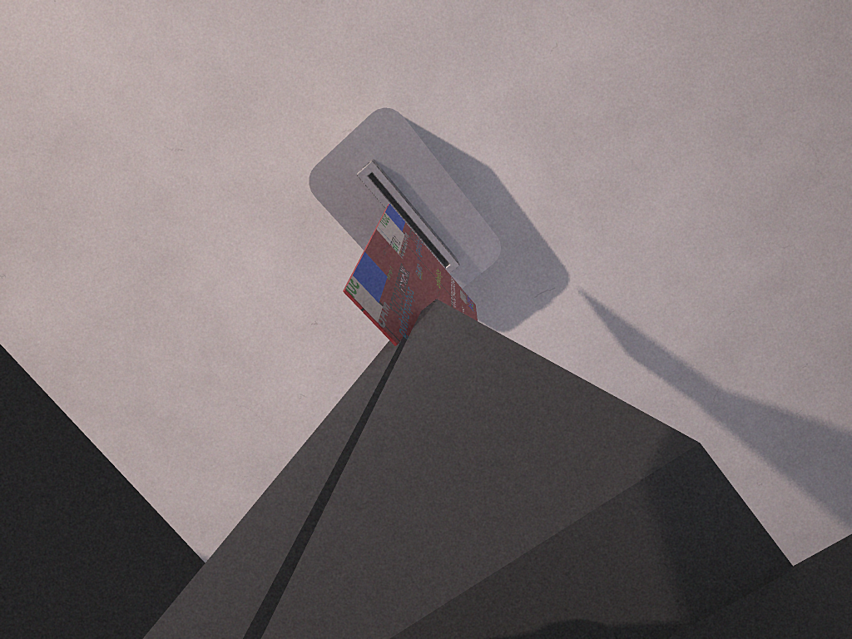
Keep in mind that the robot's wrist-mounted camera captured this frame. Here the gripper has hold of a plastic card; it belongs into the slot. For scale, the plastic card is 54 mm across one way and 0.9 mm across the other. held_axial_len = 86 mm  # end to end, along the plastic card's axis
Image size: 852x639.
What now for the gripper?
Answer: Tilt the plastic card's rear end 6° to the right and 4° toward the top of the picture, pivoting on its tip. Move the plastic card 0.008 m to the left and 0.007 m toward the top of the picture. Then slide it straight in.
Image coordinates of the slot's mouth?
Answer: (410, 221)
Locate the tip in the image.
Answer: (433, 256)
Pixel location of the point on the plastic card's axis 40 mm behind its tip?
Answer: (429, 296)
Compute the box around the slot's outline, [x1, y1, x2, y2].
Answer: [368, 172, 449, 267]
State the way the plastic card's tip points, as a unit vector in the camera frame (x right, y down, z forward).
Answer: [0.05, -0.44, 0.90]
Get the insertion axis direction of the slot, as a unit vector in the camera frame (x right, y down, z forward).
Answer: [-0.06, -0.38, 0.92]
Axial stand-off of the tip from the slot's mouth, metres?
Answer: Unclear from nearly end-on: probably 0.024 to 0.048 m. A side view would help.
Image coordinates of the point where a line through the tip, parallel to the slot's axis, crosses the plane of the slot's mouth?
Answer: (428, 236)
